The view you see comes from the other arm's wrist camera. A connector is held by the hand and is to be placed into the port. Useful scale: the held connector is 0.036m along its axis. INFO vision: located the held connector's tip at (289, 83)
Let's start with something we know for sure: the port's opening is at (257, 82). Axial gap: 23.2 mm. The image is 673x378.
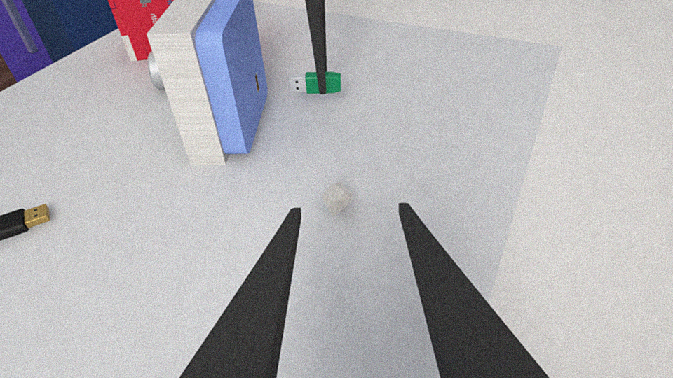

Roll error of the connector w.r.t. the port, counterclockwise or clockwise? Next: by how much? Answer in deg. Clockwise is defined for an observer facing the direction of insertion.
4° counterclockwise
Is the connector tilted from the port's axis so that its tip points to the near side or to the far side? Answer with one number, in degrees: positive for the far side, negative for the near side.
-2
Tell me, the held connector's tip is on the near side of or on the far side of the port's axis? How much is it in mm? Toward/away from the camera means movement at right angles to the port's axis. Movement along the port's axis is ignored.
Unclear from this view: somewhere between 4.0 mm to the near side and 9.0 mm to the far side. I'd look again from closer, or from another side.
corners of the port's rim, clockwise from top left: (256, 73), (259, 88), (257, 92), (255, 76)
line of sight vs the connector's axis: 83°
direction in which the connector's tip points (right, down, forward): [-1.00, 0.01, 0.03]
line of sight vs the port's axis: 77°
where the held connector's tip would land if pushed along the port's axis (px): (257, 83)
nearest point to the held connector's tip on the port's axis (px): (289, 82)
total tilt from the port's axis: 2°
